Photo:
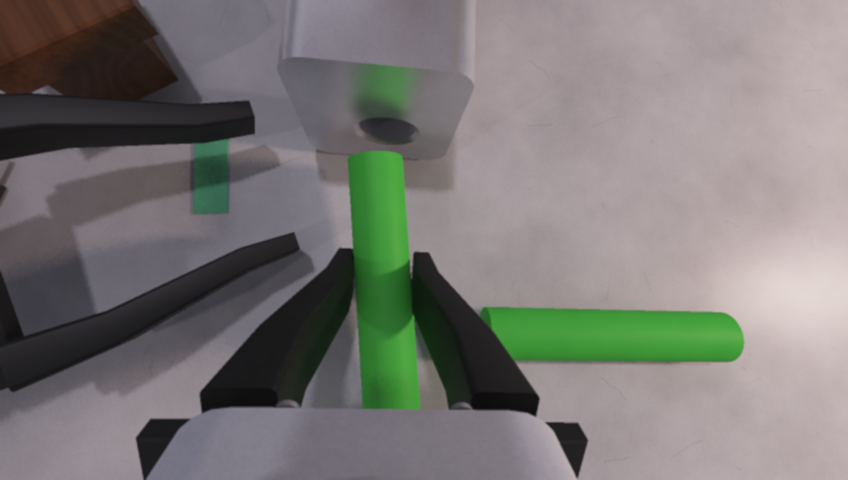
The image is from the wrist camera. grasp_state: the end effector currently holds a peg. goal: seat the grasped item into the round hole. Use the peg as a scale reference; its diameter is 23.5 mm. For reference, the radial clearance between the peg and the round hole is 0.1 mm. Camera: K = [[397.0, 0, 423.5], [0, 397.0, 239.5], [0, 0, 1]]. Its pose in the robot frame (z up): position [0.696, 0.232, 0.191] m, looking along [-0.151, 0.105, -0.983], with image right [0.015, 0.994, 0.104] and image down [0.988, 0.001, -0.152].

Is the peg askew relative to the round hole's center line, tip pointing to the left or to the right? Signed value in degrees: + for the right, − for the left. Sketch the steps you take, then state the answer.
Tip at (375, 159)
50 mm back along its center line: (382, 275)
If it were straight, that would be at (368, 275)
The difference has a component of 14.6 px to the right
At about 2.42 px/mm, that's 14.6 / 2.42 = 6.0 mm
Its rear end leans asin(6.0 / 50) = 7° that way, so its tip points to the left
Final answer: -7
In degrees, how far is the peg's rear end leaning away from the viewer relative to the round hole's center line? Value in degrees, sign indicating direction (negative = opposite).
4
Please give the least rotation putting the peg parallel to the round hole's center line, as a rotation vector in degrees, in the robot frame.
[0, -4, -7]
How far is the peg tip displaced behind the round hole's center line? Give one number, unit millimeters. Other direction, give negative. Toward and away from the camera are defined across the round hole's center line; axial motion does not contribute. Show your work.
Tip at (375, 159), round hole at (387, 132)
Gap along the axis ≈ 10.6 mm
Pushed straight in, it lands at (376, 135)
Its miss has a component of 4.6 px away from the viewer
Scale that way ≈ 0.96 px/mm
Offset = 4.6 / 0.96 = 4.8 mm
Final answer: 4.8
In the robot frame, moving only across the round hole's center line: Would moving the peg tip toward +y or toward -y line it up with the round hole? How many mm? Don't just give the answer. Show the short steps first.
Move to the right ≈ 4.4 mm, along [0.05, 1.00, -0.02]
Move away from the viewer ≈ -4.8 mm, along [0.00, -0.02, -1.00]
y: 4.4 × 1.0 + -4.8 × -0.02 = 4.5 mm
Final answer: 4.5 mm +y
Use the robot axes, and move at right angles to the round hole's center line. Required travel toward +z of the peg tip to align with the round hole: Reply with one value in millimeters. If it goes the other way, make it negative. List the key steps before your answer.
Move to the right ≈ 4.4 mm, along [0.05, 1.00, -0.02]
Move away from the viewer ≈ -4.8 mm, along [0.00, -0.02, -1.00]
z: 4.4 × -0.02 + -4.8 × -1.0 = 4.7 mm
Final answer: 4.7
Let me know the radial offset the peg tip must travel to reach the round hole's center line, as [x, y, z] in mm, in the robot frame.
[0.2, 4.5, 4.7]
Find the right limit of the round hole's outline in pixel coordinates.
(415, 134)
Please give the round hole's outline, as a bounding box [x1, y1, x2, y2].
[359, 119, 415, 143]
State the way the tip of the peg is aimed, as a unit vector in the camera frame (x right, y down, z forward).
[-0.07, -0.99, 0.07]
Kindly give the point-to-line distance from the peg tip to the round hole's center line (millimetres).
6.5
